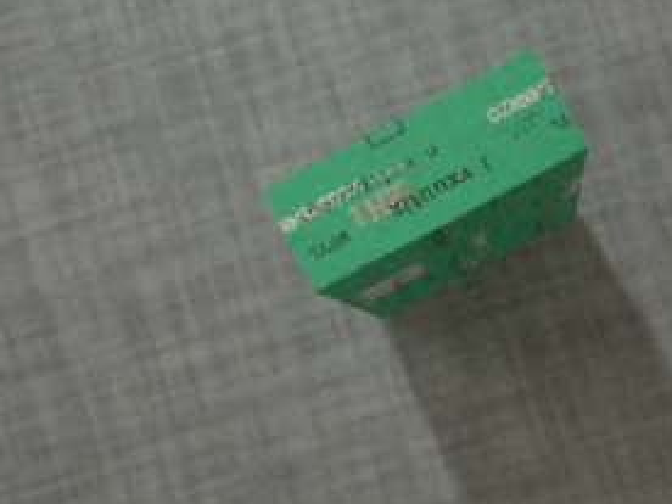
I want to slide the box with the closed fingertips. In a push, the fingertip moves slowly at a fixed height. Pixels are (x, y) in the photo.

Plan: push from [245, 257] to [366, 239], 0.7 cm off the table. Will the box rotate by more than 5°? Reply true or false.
false
